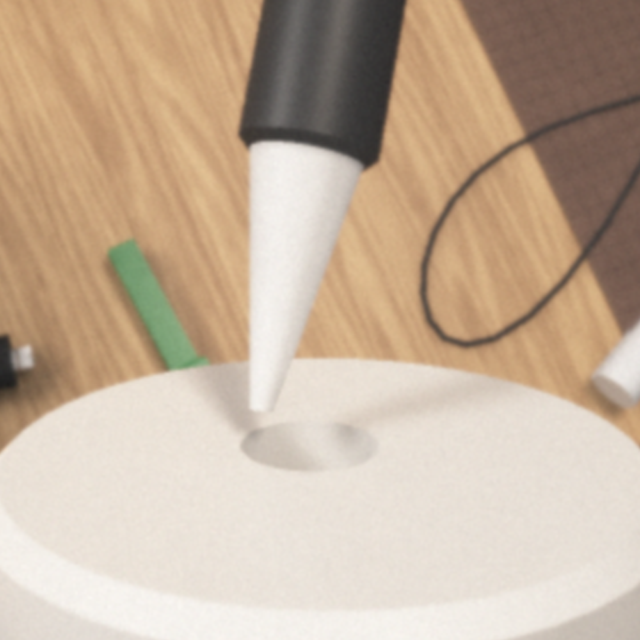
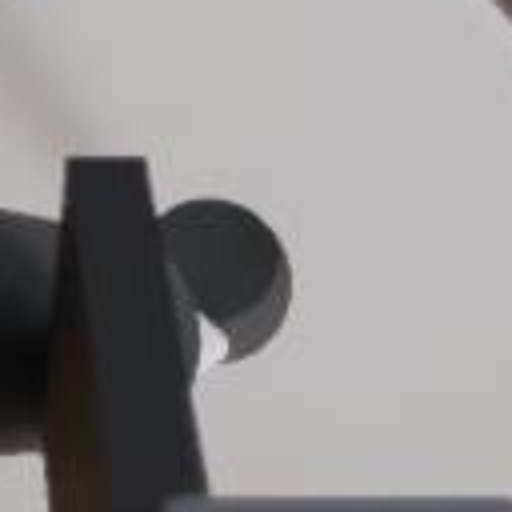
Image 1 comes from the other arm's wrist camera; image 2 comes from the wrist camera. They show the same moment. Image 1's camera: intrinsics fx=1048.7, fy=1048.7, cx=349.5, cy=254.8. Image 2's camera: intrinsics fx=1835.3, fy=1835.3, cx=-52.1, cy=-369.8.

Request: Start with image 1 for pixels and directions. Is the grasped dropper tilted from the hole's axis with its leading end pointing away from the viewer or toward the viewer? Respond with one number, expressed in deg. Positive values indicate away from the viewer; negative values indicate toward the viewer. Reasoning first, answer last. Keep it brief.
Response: If it were straight, the grasped dropper would be seen about 71° from end-on
It's seen about 88° from end-on
Its tail end leans 88 - 71 = 17° away from the viewer, so its leading end points toward the viewer
So: -17
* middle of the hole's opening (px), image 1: x=310, y=444
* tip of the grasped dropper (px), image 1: x=261, y=410
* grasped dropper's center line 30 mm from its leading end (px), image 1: x=317, y=97
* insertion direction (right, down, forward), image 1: [-0.02, 0.98, 0.19]
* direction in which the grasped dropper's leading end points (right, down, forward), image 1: [-0.17, 0.98, -0.13]
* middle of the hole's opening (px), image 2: x=211, y=280
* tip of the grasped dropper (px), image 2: x=215, y=345
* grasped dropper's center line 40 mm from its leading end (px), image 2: x=18, y=331
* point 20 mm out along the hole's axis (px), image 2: x=213, y=316
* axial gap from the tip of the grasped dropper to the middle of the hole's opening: 3.3 mm
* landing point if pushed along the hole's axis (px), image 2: x=214, y=338
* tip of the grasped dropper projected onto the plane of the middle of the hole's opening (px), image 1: x=261, y=444
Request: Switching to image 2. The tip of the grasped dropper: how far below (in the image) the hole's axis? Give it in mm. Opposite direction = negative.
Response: 4.5
